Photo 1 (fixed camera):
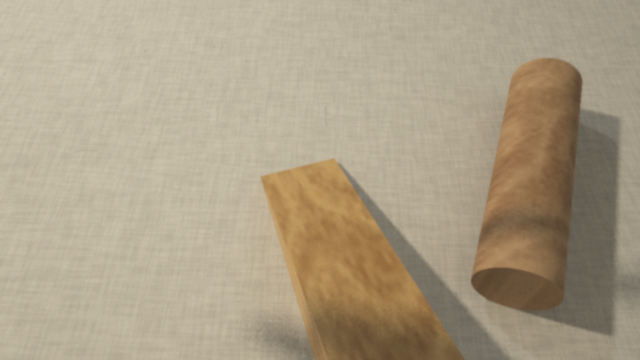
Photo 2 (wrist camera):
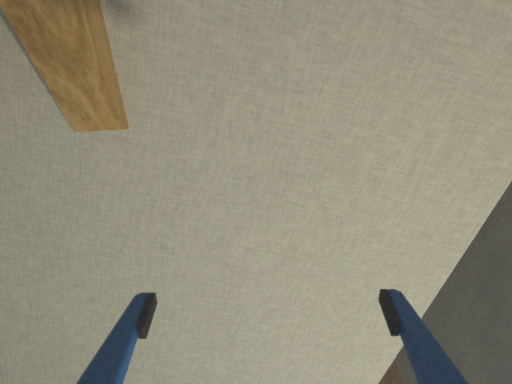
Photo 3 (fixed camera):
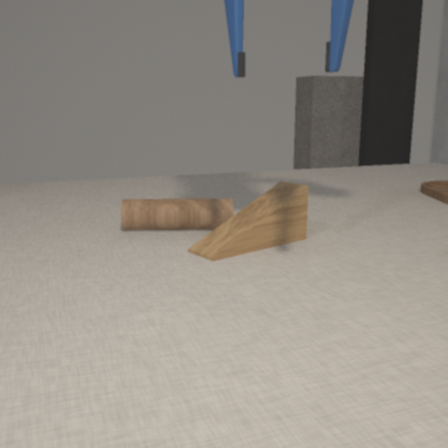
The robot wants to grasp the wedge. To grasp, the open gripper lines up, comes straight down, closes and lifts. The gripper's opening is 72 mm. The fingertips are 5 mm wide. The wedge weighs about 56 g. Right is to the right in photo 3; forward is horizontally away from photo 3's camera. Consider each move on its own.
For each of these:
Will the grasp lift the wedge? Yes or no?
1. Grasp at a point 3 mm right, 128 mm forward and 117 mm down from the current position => Yes
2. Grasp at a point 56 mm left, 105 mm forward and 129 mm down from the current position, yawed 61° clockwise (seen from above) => No
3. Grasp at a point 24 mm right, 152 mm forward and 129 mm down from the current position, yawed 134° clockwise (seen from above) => No
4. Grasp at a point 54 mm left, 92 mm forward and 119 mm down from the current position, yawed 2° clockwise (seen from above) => No
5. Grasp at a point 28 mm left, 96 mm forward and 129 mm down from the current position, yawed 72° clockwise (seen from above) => No
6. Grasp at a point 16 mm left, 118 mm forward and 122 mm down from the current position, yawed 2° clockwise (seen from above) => Yes
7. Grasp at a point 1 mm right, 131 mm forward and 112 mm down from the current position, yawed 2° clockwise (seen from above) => Yes
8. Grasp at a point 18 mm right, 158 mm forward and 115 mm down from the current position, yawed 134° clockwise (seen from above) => No
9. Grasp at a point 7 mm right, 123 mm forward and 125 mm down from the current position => Yes
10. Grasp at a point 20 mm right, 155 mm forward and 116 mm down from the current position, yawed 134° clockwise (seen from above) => No
